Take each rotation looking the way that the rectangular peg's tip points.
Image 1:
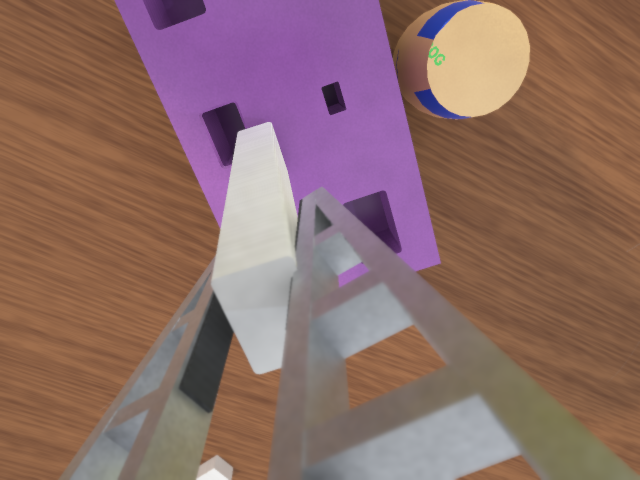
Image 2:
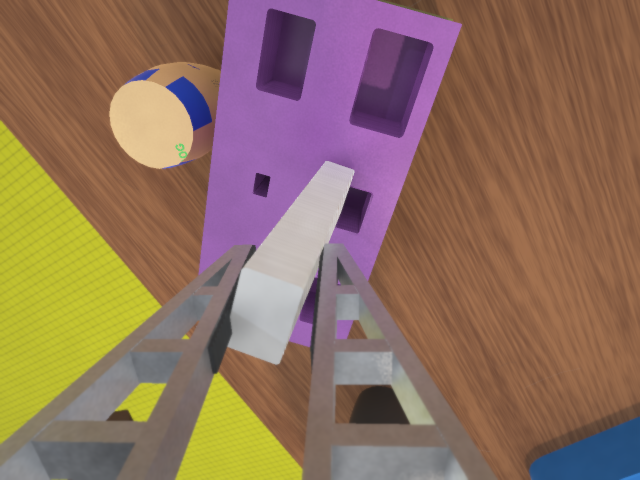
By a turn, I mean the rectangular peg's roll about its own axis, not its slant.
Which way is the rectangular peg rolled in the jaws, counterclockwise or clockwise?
clockwise
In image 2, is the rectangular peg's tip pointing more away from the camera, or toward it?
away
